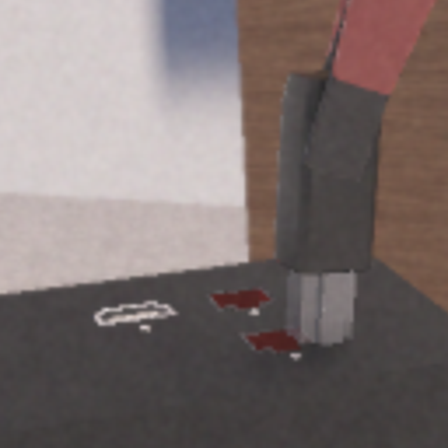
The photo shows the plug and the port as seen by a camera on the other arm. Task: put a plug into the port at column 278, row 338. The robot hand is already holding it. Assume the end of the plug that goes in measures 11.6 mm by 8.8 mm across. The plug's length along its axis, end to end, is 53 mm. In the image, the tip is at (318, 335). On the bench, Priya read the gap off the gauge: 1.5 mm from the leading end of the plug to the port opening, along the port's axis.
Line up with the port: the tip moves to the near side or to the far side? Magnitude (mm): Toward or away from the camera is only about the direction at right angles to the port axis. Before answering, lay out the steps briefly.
Tip at (318, 335), port at (278, 338)
Gap along the axis ≈ 1.5 mm
Pushed straight in, it lands at (317, 342)
Its miss has a component of 1.6 px to the near side
Scale that way ≈ 2.17 px/mm
Offset = 1.6 / 2.17 = 0.7 mm
So: 0.7 mm to the far side

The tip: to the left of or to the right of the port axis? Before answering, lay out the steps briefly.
Tip at (318, 335), port at (278, 338)
Gap along the axis ≈ 1.5 mm
Pushed straight in, it lands at (317, 342)
Its miss has a component of 39.6 px right
Scale that way ≈ 4.98 px/mm
Offset = 39.6 / 4.98 = 8.0 mm
So: right

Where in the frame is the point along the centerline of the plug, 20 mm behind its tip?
(323, 239)

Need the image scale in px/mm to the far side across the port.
2.2

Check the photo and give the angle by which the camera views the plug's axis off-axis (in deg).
71

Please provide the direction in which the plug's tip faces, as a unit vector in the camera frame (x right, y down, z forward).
[-0.03, 0.98, 0.19]
